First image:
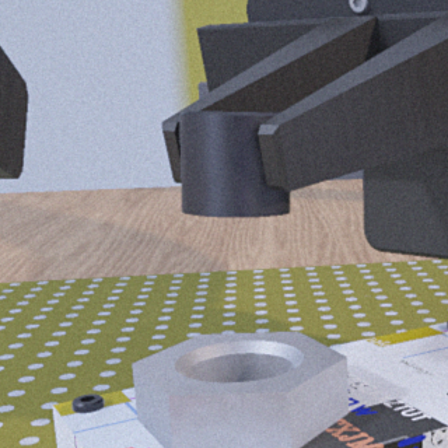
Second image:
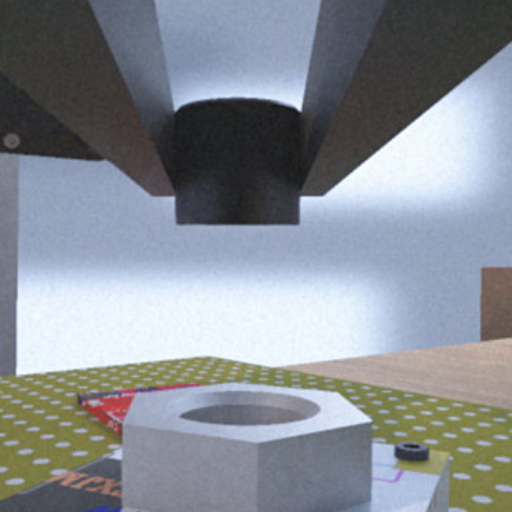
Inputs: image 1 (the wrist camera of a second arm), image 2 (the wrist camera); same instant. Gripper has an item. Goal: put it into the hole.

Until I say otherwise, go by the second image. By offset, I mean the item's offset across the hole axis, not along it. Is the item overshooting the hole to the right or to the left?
left

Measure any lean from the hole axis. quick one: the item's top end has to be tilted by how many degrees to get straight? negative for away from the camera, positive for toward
-4°
